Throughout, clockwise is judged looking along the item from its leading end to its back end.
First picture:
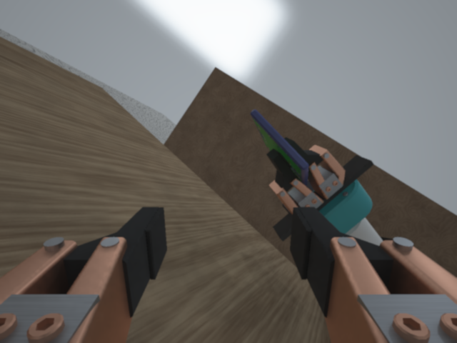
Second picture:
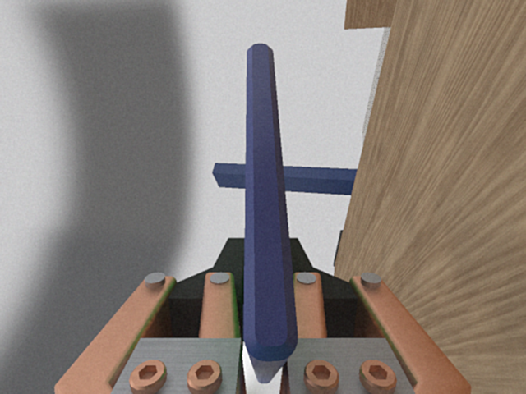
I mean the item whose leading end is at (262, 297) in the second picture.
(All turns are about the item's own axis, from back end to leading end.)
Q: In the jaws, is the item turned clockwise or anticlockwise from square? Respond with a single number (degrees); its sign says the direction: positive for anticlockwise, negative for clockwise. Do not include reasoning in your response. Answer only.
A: -2
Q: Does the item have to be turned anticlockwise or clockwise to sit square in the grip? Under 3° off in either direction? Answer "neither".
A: neither
